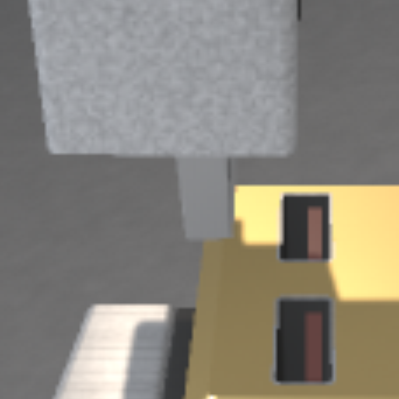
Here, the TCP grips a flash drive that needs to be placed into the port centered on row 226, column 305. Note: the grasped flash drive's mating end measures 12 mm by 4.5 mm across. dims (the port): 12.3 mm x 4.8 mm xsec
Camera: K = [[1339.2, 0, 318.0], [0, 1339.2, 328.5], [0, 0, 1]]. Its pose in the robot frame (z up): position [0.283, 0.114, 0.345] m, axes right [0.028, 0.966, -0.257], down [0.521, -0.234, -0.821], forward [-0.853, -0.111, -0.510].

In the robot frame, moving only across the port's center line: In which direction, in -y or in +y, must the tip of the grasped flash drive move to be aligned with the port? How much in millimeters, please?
+y, 8.8 mm
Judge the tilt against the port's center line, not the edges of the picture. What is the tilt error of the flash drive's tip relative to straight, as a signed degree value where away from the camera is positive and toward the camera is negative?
+11.0°
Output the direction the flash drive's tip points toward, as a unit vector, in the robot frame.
[-0.29, -0.22, -0.93]
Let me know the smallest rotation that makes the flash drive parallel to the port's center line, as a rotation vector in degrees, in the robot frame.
[-1, -11, 3]
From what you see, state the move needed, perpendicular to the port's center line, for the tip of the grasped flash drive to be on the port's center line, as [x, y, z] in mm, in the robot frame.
[0.2, 8.8, -2.3]
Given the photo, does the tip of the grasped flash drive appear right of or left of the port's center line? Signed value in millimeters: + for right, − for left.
-9.1
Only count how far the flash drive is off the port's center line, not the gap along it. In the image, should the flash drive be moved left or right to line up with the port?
Right
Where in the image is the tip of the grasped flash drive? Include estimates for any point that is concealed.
(212, 198)
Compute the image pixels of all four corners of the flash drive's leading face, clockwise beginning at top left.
(193, 158), (237, 157), (232, 240), (185, 241)
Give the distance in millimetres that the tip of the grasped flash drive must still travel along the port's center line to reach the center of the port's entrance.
3.3 mm
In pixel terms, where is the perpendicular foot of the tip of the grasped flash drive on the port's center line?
(305, 197)
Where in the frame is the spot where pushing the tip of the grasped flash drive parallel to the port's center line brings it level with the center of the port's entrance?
(214, 226)
